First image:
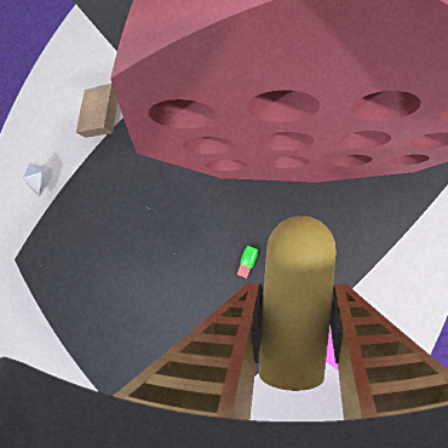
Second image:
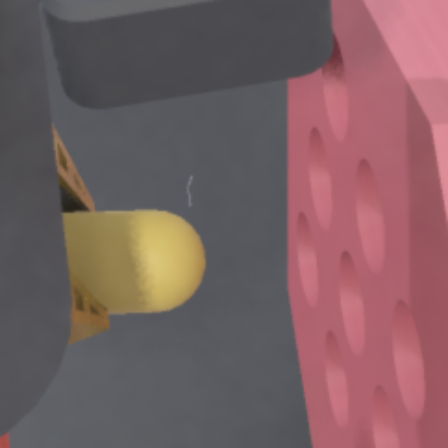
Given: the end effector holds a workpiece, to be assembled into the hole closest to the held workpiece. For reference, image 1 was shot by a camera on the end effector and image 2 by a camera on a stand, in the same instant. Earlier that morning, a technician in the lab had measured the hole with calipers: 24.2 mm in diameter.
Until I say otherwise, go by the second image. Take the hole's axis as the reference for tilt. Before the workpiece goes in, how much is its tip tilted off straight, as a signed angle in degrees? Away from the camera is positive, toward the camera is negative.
-4°

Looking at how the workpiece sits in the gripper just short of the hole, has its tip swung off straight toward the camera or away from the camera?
Its tip has swung 4° toward the camera.

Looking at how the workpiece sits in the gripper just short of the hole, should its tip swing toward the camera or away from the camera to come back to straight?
Its tip should swing 4° away from the camera.

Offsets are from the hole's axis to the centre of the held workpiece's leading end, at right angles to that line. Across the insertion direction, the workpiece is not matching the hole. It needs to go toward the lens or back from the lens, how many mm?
Back from the lens, 2.9 mm.

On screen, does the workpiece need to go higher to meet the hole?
Yes

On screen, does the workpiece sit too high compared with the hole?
No

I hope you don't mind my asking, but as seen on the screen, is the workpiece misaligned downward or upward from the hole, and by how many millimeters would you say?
Downward, 4.5 mm

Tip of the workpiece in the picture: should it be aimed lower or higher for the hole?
higher

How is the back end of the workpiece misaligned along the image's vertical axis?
Tilted up
